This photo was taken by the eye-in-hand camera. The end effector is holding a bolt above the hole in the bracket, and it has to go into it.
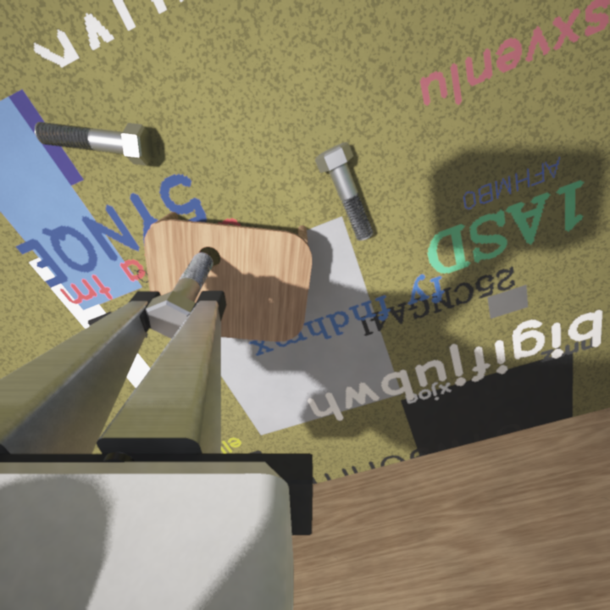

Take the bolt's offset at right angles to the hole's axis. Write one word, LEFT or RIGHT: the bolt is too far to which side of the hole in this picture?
LEFT
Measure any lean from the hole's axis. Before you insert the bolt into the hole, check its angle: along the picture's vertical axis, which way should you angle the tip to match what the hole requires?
Down
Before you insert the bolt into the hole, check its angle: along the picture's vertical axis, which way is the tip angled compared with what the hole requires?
Up
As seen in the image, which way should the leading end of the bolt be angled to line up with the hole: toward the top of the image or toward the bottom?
bottom
